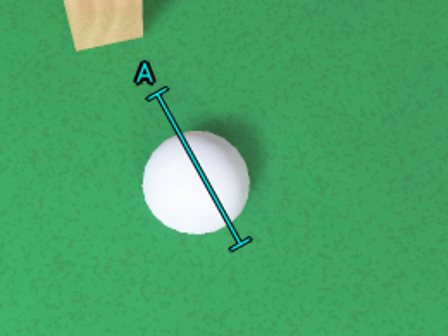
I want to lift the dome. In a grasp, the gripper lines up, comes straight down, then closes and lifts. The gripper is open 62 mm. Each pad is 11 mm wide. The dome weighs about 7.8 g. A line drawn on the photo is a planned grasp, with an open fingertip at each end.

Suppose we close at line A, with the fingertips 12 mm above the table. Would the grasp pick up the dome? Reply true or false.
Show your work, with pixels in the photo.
Open fingertips: (157, 93) and (240, 244)
Way in: clear.
The fingers overlap it by 6 mm from their tips.
They meet a corner or a slope.
That's too steep for friction to hold.
Answer: false
